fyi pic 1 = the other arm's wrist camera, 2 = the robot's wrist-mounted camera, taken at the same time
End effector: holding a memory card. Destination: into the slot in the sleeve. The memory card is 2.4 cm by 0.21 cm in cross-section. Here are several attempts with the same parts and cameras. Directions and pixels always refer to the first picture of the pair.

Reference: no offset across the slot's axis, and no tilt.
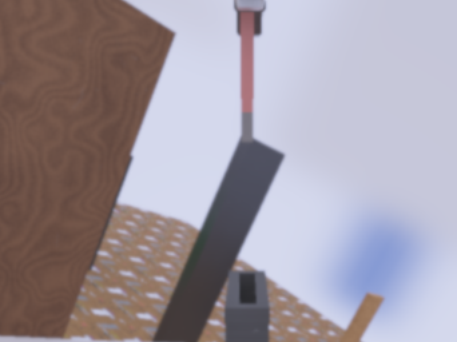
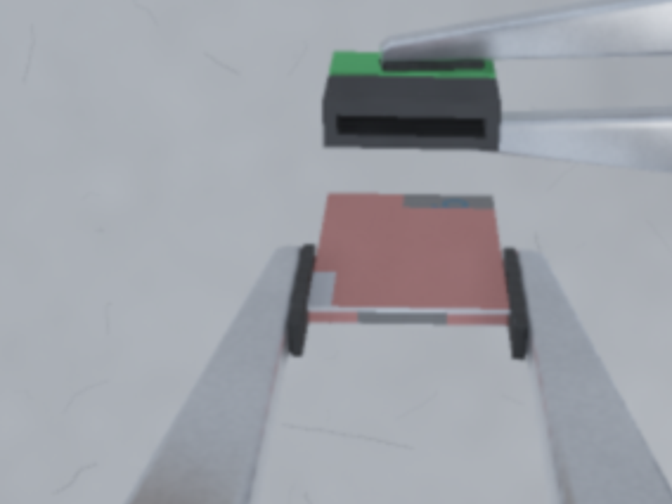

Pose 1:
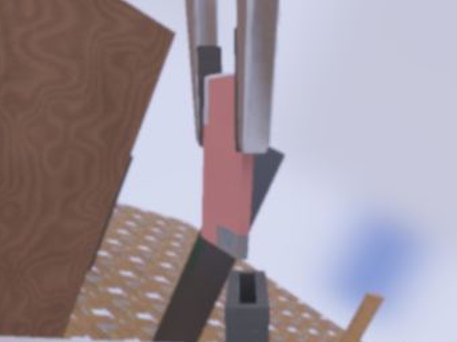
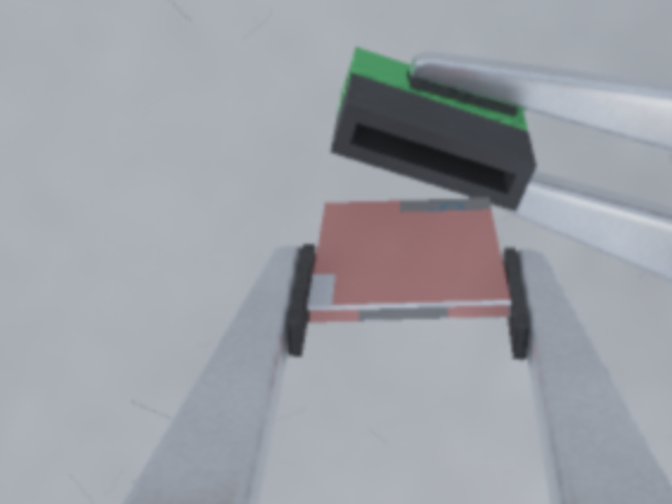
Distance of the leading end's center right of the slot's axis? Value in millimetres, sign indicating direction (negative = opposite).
-5

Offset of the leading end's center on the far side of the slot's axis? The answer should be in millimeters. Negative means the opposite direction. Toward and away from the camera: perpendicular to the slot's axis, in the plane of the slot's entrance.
3

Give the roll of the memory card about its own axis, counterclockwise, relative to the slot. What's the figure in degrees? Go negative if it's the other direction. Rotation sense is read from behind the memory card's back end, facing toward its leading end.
20.6

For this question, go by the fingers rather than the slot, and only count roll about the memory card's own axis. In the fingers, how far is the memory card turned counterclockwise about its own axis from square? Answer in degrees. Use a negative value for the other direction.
2.6

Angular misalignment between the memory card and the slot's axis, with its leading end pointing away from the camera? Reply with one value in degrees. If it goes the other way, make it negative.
0.1

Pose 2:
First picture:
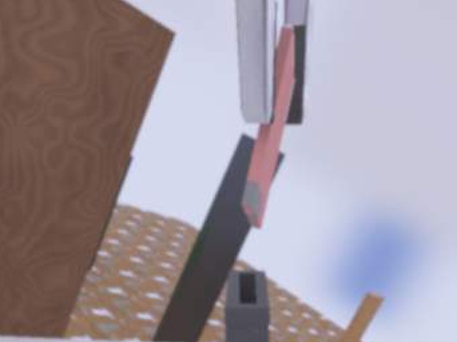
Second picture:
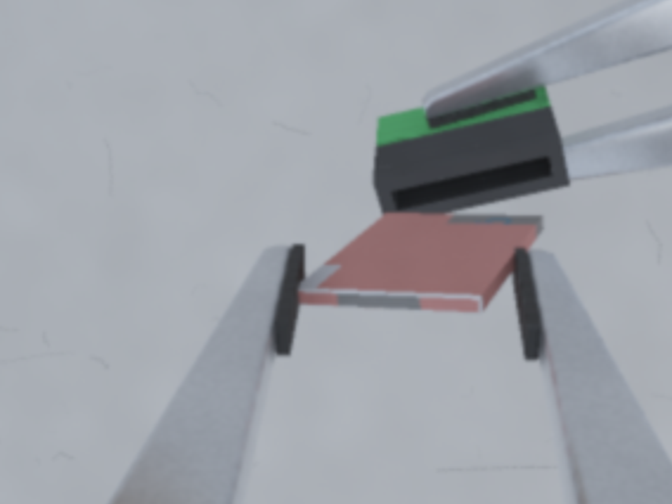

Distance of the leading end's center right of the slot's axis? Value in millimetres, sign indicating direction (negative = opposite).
1

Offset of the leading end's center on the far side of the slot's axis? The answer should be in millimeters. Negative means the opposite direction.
2

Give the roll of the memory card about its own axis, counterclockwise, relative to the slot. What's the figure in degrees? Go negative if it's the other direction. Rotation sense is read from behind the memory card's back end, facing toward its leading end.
-7.1

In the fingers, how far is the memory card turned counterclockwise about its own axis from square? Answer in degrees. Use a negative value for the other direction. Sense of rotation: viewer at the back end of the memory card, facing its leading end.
6.7

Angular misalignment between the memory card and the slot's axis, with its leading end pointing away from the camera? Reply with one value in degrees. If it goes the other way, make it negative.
-17.2

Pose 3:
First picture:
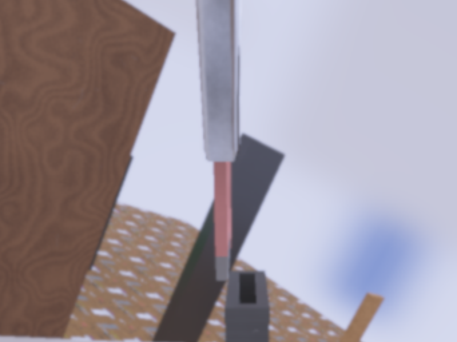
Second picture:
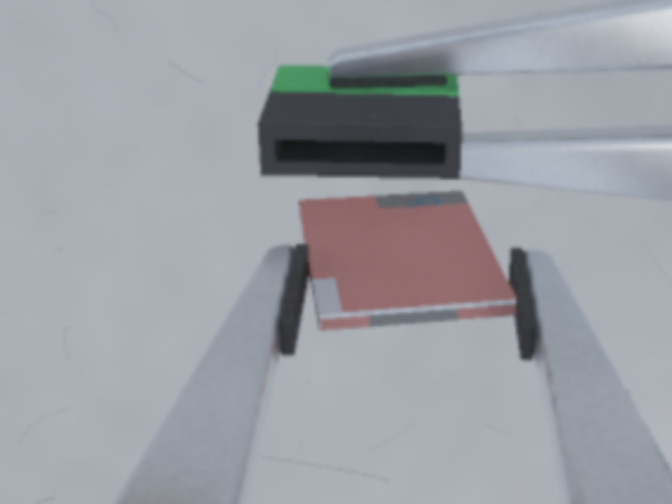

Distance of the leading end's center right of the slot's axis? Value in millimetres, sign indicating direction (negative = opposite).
-5

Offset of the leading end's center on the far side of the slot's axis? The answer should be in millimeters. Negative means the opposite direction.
-3

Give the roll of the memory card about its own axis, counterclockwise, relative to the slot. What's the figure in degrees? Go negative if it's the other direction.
0.0

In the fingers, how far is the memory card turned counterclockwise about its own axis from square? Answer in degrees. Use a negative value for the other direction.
0.0

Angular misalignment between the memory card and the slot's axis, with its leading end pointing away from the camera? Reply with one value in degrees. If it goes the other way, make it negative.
10.1

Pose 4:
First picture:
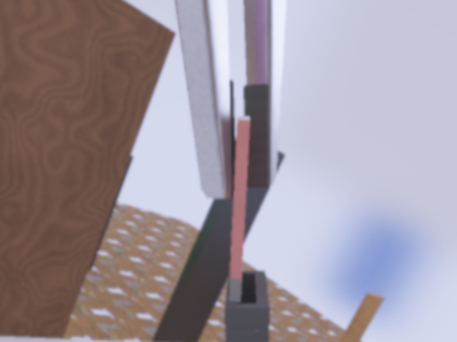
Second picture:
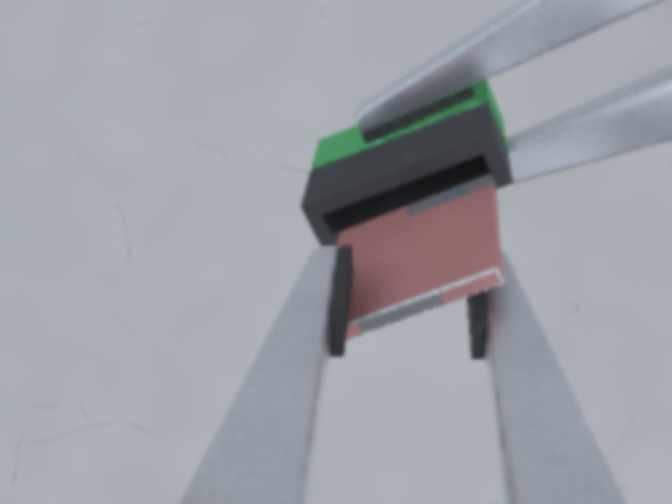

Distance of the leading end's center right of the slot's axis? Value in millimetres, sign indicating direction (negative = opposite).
-3

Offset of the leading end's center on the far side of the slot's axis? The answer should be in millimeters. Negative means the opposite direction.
-1

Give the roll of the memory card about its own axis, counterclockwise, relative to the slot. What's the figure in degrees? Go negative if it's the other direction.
1.1

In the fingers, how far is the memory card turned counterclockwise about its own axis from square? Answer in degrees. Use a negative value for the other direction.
24.8

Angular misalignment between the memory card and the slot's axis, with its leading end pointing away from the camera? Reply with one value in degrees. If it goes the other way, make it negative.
-0.3

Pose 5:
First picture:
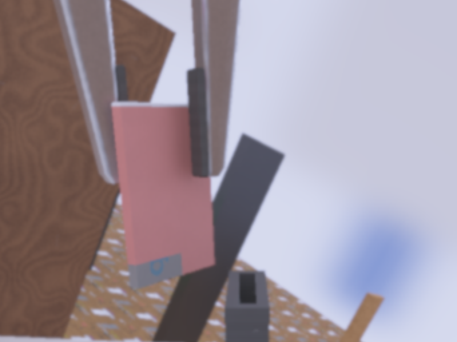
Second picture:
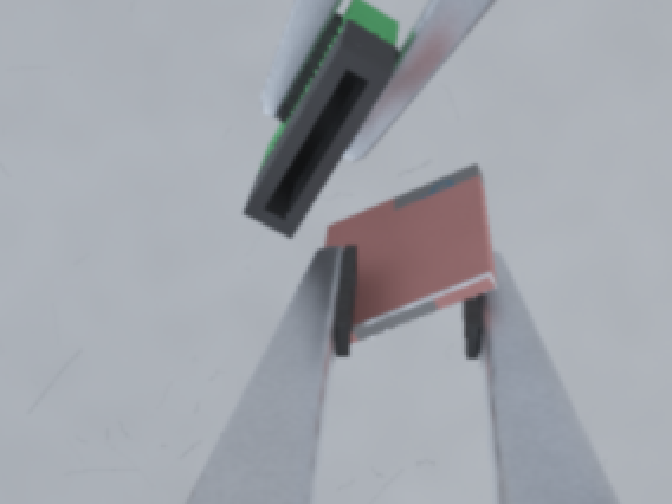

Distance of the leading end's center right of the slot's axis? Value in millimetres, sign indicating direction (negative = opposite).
-15

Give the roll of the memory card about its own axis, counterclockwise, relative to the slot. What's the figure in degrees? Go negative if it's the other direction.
-33.8

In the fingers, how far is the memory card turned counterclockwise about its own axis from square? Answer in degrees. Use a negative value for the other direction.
26.1

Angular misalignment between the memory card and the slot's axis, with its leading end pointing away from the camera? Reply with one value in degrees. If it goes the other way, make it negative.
0.0
